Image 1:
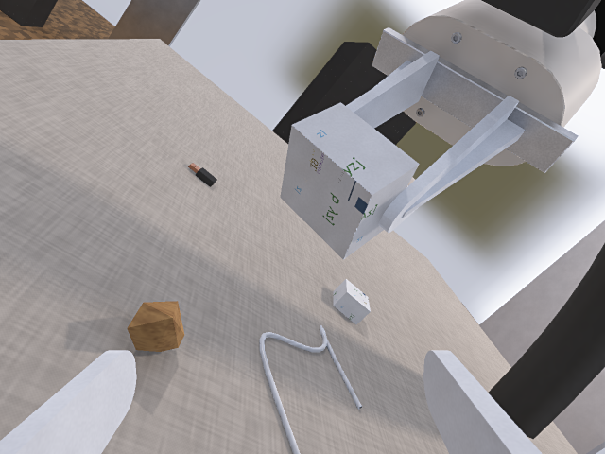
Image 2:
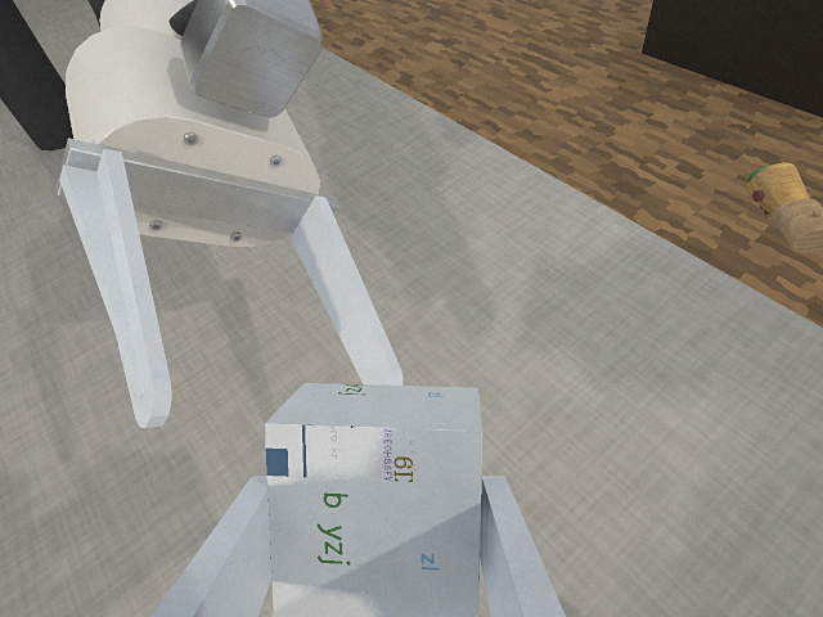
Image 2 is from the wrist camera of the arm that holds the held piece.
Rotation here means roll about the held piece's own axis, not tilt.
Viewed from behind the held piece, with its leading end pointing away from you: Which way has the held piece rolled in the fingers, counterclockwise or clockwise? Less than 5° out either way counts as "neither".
neither
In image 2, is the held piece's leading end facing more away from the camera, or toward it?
away
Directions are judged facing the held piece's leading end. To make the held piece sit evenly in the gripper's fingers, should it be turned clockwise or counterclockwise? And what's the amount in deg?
0°
